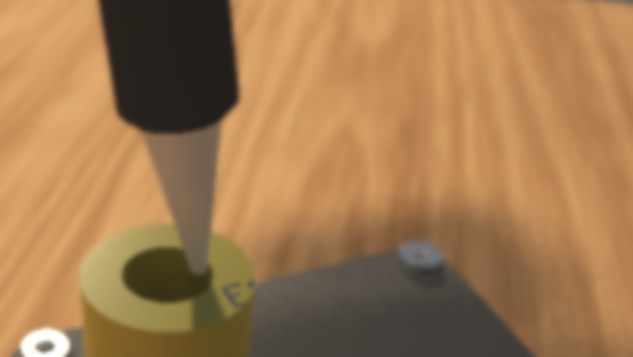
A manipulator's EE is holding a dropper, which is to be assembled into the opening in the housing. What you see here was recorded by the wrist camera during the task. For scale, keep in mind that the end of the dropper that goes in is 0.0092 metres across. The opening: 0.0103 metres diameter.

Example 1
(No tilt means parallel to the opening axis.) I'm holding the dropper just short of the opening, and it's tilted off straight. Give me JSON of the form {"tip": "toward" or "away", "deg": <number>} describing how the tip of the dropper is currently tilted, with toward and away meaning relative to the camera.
{"tip": "toward", "deg": 3}

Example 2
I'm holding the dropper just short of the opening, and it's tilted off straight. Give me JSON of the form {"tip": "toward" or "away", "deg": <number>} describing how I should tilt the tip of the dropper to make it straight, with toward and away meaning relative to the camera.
{"tip": "away", "deg": 3}

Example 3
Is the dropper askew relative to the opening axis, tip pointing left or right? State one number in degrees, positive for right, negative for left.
7

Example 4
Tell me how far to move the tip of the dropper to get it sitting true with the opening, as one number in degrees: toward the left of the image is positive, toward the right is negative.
7°

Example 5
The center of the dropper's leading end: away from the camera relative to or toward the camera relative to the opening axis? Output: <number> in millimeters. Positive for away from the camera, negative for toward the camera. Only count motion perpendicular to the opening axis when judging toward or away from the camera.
0.6

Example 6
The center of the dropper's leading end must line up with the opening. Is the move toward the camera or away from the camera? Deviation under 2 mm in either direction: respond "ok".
ok
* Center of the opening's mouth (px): x=167, y=273
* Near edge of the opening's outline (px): x=166, y=303
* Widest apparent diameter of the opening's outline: 92 px
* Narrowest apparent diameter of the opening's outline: 56 px
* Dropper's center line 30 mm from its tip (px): x=166, y=19
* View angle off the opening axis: 52°
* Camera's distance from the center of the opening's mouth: 11.6 cm
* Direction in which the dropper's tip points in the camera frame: [0.15, 0.77, 0.62]

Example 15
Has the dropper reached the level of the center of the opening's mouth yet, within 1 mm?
Yes
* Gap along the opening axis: 0.3 mm
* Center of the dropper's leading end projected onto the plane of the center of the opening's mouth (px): x=199, y=271
